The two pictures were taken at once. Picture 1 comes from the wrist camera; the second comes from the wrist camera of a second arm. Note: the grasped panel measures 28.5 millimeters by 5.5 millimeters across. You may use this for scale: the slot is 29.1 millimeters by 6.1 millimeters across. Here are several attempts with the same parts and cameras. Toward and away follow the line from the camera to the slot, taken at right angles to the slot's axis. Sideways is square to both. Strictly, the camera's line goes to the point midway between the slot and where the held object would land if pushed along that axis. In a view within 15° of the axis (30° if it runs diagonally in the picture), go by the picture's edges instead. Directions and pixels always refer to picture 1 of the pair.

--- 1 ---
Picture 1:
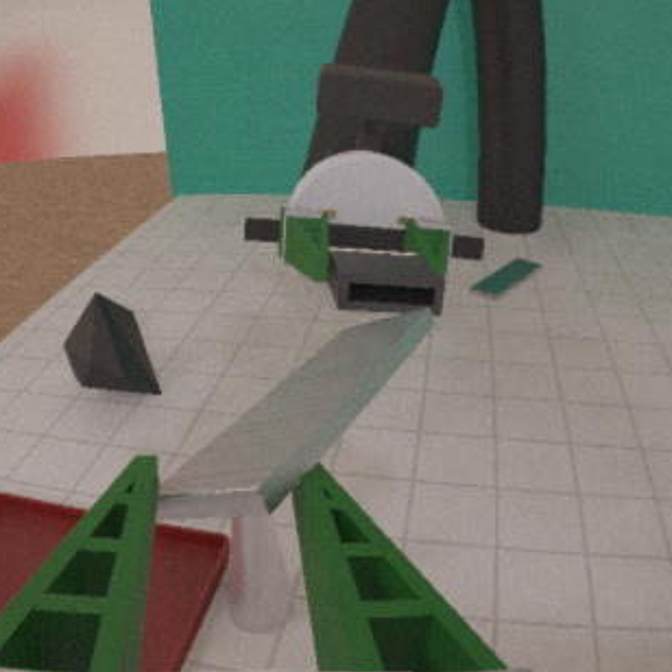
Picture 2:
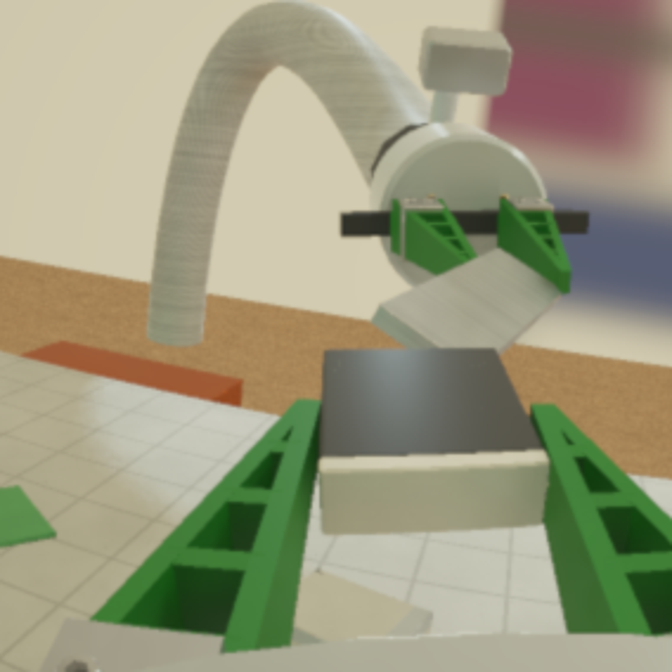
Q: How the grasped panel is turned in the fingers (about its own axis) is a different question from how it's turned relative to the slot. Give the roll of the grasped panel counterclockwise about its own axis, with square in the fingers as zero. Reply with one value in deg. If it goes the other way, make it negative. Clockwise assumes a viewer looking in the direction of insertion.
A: 29

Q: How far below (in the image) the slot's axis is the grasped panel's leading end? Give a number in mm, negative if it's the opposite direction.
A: 3.7

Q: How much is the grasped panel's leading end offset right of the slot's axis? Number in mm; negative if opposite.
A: -5.1

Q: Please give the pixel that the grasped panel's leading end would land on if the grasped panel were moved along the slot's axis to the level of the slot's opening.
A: (376, 305)

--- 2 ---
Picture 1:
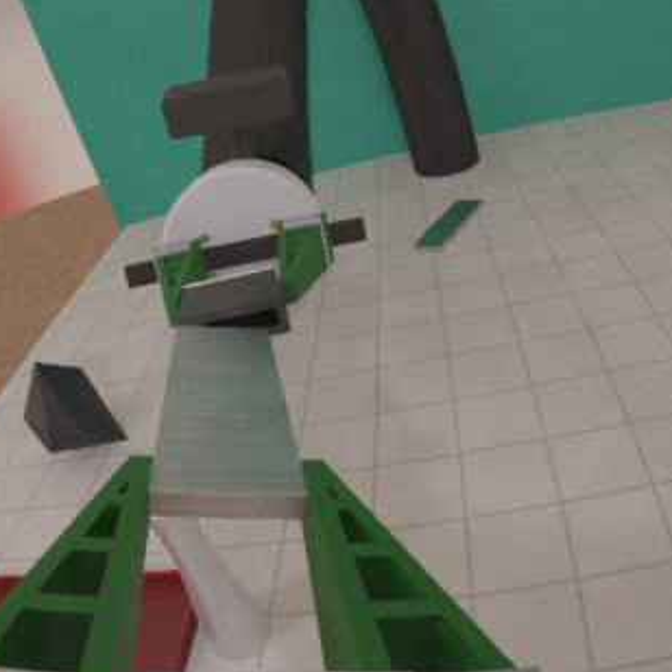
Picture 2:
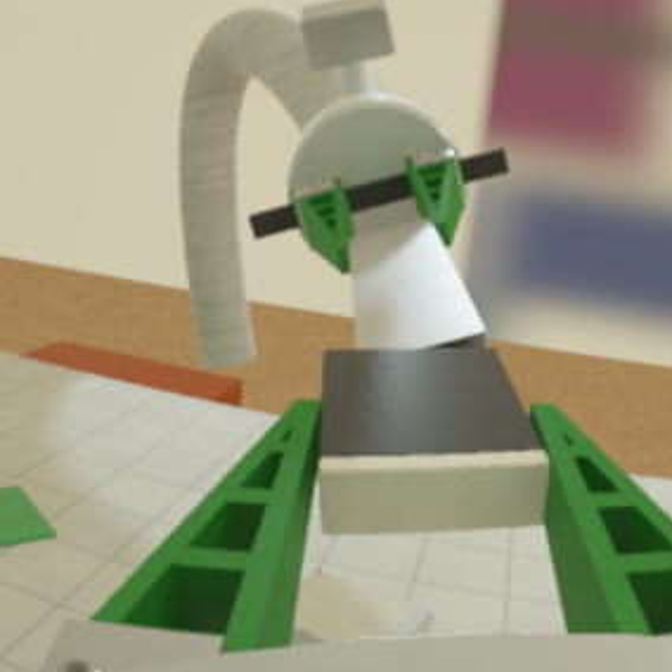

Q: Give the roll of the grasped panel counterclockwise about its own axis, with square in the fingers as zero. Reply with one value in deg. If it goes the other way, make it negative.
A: 0

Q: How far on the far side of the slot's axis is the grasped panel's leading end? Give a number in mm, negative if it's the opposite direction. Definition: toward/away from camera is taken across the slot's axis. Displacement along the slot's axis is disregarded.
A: 0.5

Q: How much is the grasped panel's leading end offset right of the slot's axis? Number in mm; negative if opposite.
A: -3.9

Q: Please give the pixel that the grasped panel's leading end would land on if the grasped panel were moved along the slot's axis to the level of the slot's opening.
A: (222, 328)

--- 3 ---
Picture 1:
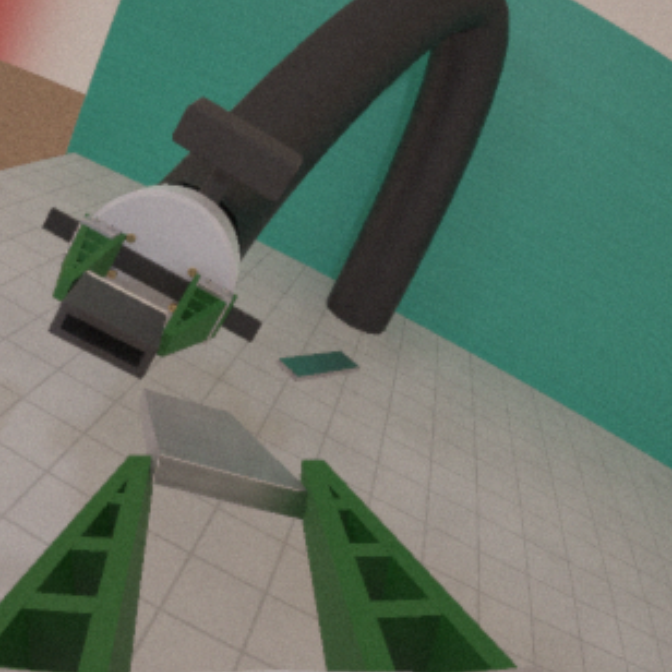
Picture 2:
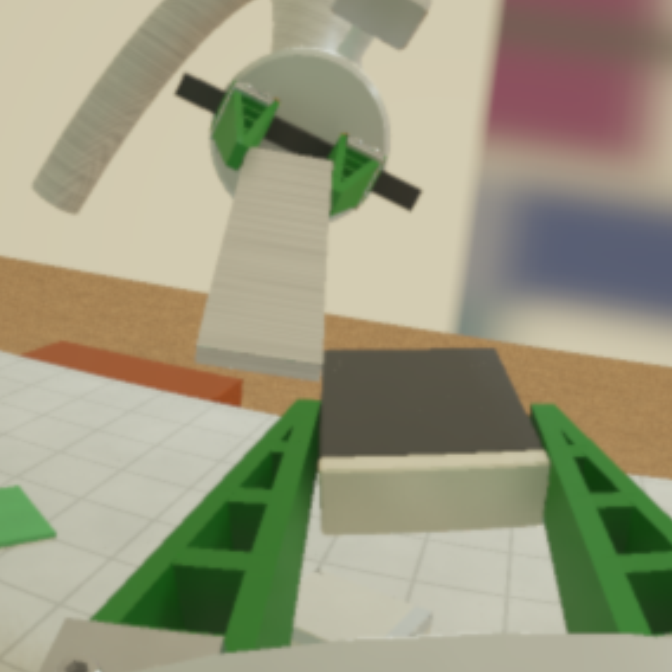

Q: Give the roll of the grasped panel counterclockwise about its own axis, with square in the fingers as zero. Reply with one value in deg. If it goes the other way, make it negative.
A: -15

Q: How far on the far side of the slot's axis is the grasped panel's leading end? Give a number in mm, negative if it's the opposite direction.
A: 10.1

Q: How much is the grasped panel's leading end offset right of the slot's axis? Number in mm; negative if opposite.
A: 31.4

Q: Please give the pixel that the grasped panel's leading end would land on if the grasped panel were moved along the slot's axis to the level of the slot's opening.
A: (185, 392)

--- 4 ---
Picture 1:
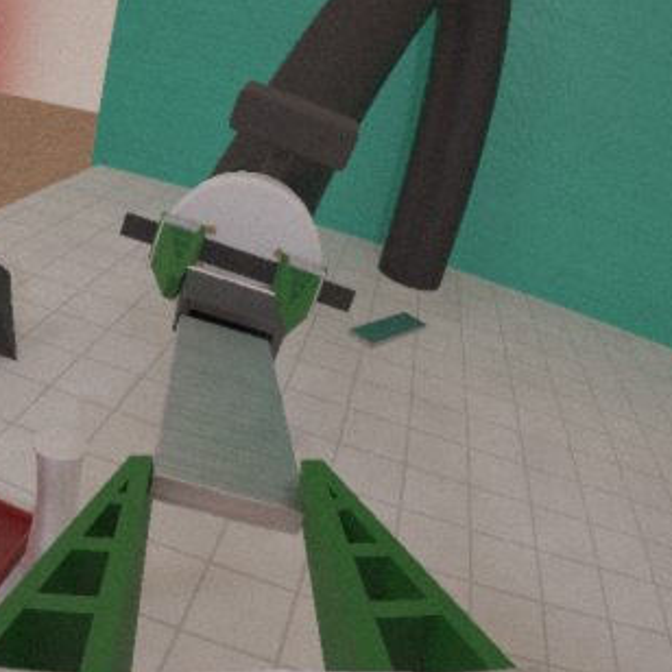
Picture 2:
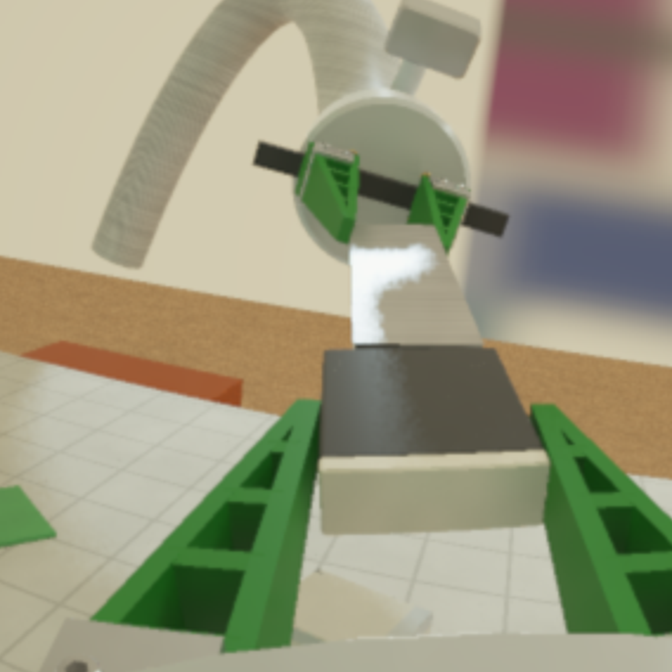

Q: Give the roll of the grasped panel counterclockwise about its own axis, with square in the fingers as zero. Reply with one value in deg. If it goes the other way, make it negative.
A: -15

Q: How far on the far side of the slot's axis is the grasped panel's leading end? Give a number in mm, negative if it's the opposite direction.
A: -1.5

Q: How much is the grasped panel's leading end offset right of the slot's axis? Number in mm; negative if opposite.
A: -2.4

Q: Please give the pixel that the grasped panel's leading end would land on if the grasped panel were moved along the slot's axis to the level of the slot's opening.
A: (221, 326)

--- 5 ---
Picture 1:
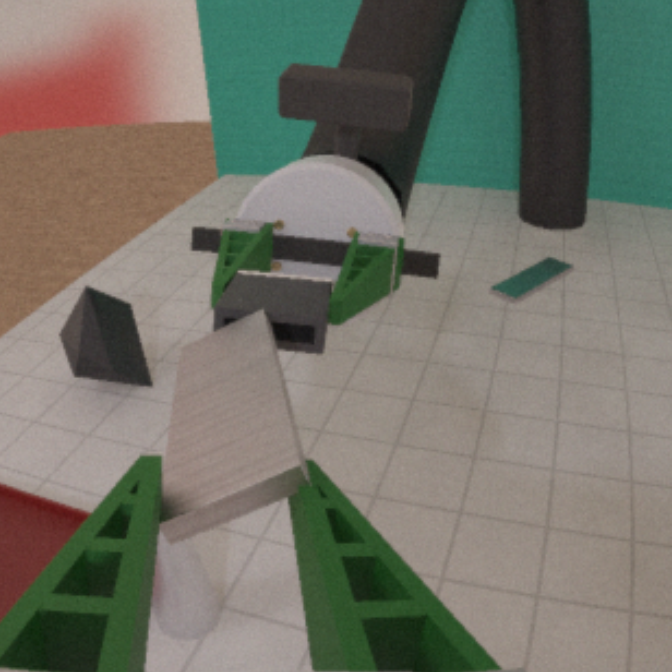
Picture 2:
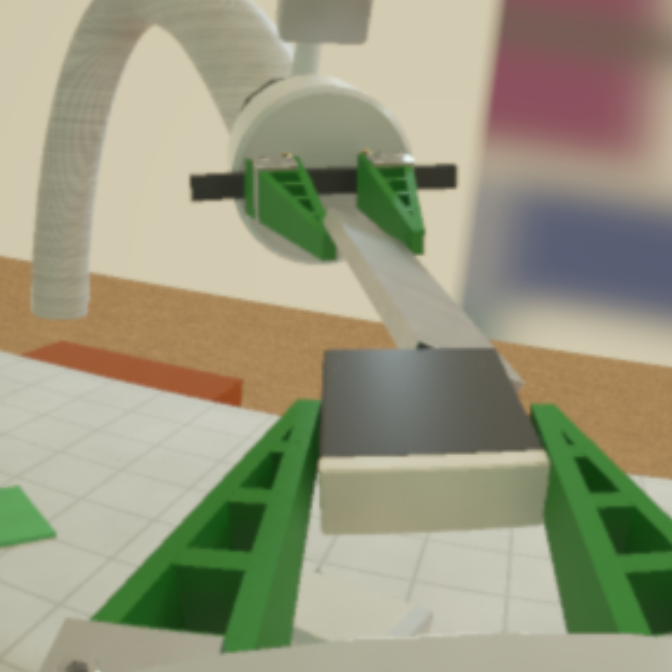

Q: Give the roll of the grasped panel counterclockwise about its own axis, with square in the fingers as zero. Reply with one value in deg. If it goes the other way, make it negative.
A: 28

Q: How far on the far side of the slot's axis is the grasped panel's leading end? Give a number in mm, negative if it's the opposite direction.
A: 6.0

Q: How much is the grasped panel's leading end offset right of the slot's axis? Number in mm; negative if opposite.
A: -11.7

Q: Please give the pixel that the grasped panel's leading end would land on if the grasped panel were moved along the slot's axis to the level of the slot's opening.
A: (227, 331)

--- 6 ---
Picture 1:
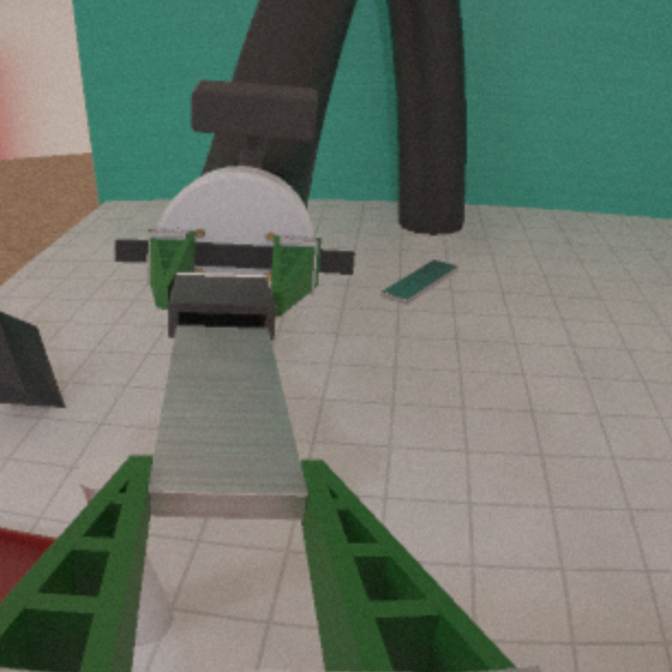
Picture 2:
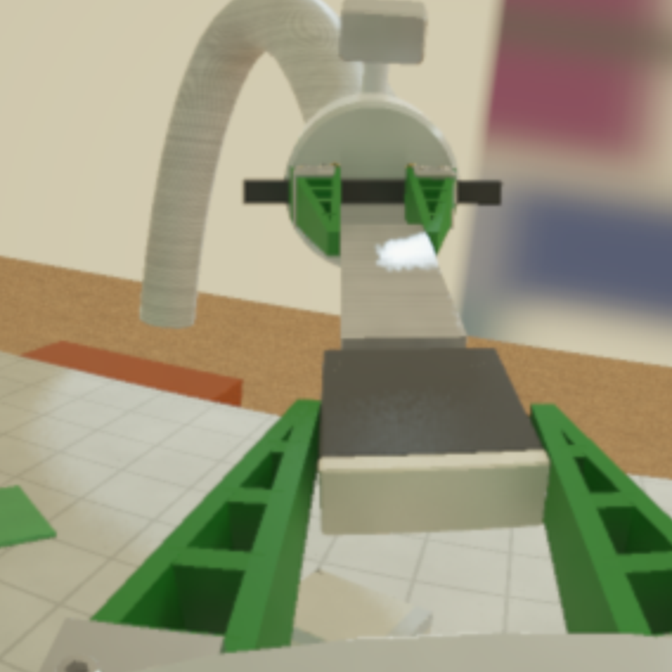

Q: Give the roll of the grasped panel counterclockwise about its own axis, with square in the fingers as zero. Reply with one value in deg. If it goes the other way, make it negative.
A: 0

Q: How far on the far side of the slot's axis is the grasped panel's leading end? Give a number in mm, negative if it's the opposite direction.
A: 0.0

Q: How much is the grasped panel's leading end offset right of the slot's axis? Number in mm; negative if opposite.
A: 0.0

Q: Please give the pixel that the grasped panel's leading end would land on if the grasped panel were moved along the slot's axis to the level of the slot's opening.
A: (221, 322)
